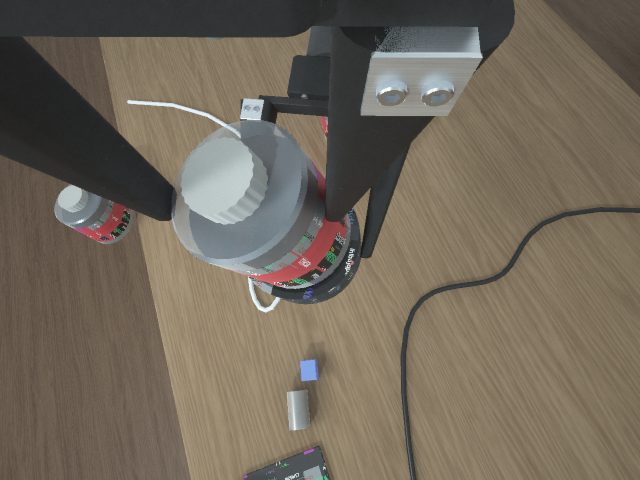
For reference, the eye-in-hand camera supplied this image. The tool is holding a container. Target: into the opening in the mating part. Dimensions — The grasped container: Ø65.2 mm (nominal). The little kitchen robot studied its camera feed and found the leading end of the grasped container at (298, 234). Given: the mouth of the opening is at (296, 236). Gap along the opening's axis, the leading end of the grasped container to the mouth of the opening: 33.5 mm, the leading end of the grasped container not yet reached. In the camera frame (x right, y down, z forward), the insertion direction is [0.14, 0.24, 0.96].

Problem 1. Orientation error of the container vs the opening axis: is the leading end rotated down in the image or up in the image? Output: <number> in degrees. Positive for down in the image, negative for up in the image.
1
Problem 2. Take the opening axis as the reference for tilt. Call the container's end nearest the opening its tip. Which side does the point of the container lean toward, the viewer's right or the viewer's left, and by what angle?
The viewer's right, 11°
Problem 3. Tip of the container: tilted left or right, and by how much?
Right by 11°
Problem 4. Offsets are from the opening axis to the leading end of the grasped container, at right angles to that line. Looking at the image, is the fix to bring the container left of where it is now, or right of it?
The fix is to bring it left.
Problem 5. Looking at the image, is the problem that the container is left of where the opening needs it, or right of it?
It's right of it.
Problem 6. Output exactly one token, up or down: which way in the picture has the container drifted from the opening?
down
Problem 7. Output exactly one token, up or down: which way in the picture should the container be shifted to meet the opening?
up
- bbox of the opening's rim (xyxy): [245, 186, 350, 289]
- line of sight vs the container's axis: 27°
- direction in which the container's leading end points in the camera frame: [0.32, 0.26, 0.91]
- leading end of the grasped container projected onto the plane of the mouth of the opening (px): (307, 247)
